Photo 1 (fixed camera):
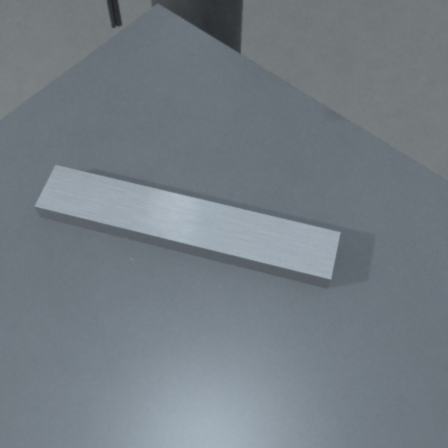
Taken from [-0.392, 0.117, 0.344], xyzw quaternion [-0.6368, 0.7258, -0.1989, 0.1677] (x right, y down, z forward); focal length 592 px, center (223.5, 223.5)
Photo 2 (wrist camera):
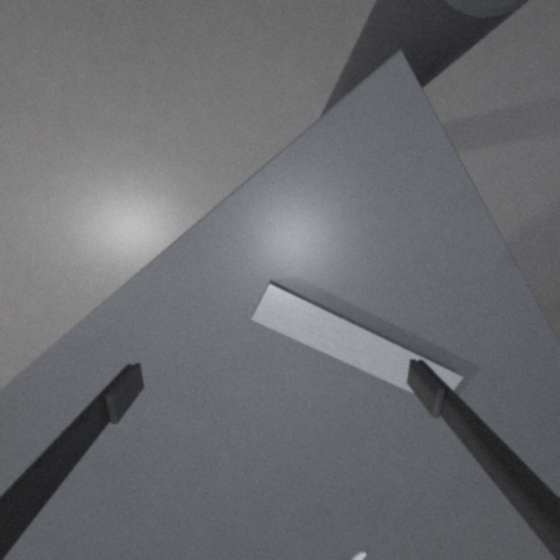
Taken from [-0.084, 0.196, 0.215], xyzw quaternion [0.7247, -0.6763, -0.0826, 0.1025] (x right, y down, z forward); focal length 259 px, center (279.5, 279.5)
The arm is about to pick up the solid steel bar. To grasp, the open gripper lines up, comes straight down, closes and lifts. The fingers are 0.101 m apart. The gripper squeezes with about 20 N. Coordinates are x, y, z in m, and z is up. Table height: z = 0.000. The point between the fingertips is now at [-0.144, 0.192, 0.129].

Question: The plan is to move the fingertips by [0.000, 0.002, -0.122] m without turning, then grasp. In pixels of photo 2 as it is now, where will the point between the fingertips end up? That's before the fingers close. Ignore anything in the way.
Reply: [273, 283]

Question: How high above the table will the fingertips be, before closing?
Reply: 0.007 m

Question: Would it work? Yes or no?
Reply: No

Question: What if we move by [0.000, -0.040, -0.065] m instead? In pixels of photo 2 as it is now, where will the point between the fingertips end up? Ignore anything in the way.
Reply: [339, 313]

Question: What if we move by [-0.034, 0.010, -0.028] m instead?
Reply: [252, 396]
